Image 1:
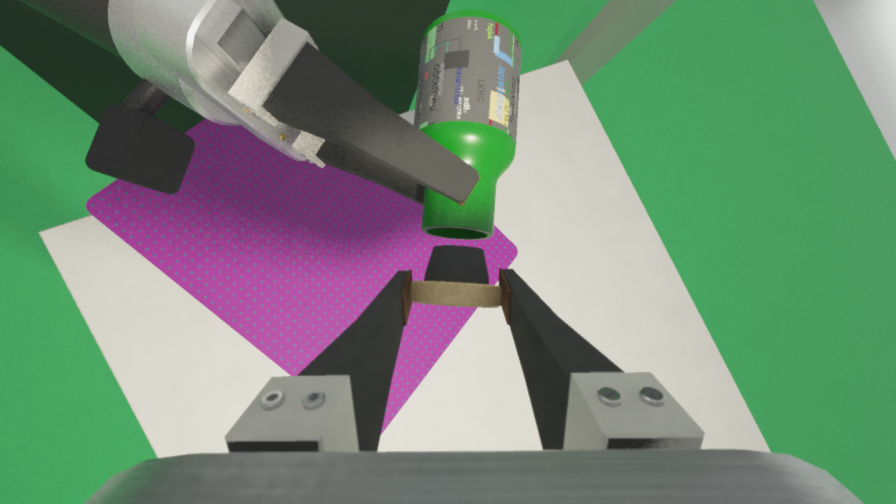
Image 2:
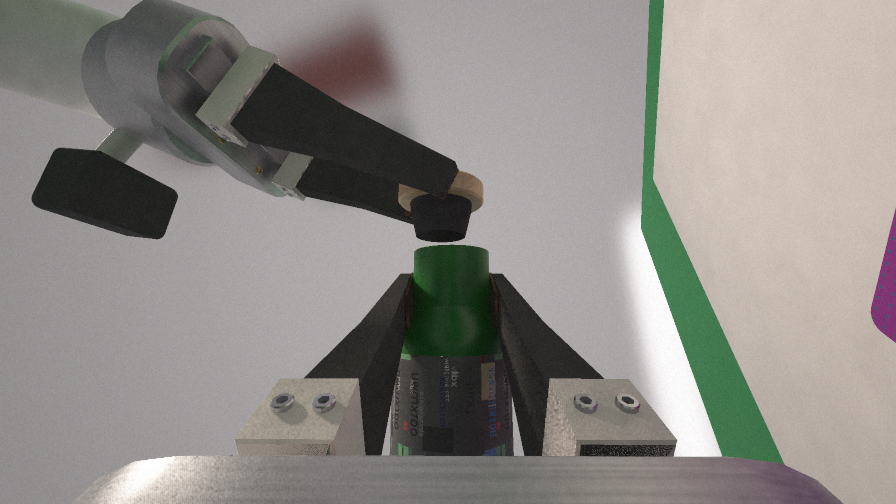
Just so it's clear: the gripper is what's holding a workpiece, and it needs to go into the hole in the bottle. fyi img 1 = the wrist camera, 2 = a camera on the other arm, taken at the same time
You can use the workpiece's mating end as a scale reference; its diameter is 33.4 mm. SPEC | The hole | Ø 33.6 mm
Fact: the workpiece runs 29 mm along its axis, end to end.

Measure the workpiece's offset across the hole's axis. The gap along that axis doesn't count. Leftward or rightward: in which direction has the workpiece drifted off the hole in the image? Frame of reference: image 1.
Rightward
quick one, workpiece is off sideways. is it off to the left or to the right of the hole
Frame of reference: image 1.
to the right
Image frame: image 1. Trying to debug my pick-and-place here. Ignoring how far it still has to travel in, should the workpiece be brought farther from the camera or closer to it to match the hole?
Farther
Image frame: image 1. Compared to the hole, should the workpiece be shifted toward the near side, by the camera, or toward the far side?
Toward the far side, 5.8 mm.
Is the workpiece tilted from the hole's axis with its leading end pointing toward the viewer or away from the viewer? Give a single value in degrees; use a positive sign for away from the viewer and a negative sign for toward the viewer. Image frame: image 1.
-0.4
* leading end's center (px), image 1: [458, 248]
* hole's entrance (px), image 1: [456, 233]
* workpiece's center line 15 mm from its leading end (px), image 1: [456, 277]
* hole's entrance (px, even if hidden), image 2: [451, 252]
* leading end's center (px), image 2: [440, 236]
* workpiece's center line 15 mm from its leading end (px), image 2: [441, 210]
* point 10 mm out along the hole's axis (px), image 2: [451, 234]
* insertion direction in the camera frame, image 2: [0.00, 0.98, -0.19]
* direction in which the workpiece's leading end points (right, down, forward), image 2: [-0.01, 0.98, -0.21]
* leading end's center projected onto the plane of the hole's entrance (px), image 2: [440, 252]
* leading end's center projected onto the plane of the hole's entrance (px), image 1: [459, 232]
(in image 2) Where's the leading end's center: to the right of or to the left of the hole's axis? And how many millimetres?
left, 5.7 mm
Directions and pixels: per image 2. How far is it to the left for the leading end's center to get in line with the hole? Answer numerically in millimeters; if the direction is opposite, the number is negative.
-5.7
